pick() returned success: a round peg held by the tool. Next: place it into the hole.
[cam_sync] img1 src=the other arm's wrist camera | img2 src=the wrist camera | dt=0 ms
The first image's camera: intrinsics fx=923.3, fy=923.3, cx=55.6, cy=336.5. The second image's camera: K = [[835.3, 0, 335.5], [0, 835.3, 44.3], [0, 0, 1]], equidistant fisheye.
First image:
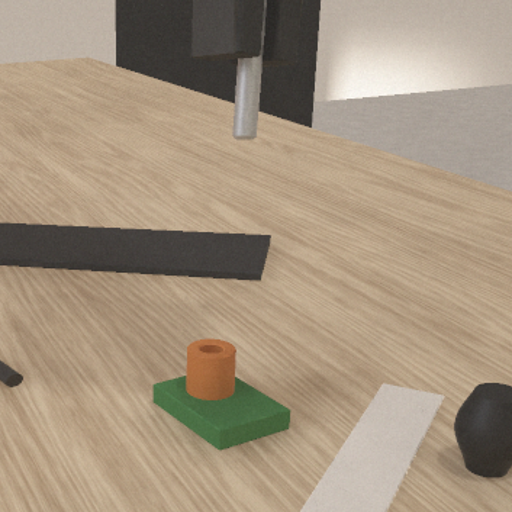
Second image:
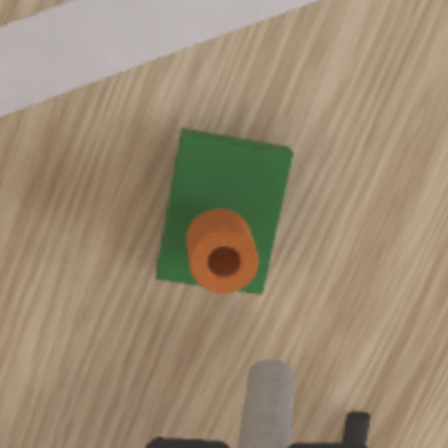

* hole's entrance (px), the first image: (211, 347)
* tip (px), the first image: (244, 139)
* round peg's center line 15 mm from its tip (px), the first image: (248, 87)
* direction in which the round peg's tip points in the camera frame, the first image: [-0.04, 0.98, 0.17]
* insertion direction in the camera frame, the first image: [0.04, 0.92, 0.39]
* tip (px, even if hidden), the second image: (271, 373)
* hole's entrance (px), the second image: (224, 262)
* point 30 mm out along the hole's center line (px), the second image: (236, 320)
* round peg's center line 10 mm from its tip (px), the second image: (267, 415)
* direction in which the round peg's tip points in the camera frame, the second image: [0.00, -0.27, 0.96]
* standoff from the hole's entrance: 71.0 mm
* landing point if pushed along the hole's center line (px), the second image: (228, 217)
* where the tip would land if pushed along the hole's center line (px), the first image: (234, 359)
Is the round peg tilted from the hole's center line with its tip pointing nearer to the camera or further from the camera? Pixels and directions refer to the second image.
nearer
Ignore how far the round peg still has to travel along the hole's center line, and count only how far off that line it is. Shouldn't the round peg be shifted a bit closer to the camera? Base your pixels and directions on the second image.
No
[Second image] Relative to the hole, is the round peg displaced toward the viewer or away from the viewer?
Toward the viewer
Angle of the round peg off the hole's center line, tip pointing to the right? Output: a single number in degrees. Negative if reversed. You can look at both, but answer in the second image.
13
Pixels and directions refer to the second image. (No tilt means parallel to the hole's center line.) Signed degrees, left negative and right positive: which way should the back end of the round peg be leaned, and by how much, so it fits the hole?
+13°
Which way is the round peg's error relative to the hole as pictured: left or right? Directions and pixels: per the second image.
Right
